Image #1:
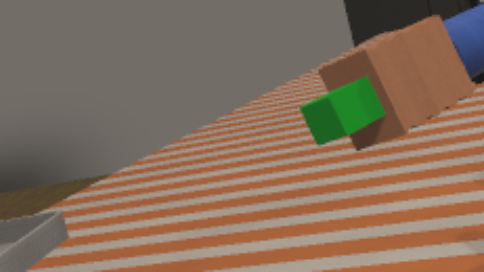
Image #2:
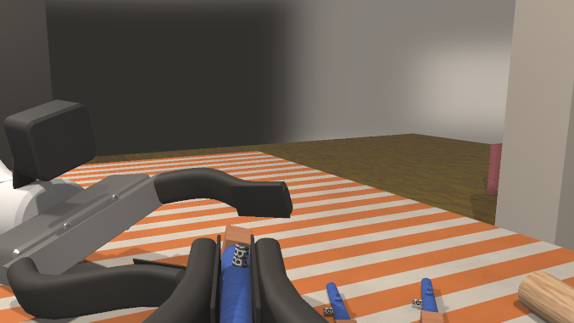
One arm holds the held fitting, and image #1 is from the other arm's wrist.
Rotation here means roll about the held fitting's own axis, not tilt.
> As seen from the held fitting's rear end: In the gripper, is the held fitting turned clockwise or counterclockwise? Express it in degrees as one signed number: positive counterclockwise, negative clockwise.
-11

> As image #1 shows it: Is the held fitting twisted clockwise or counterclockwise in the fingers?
counterclockwise
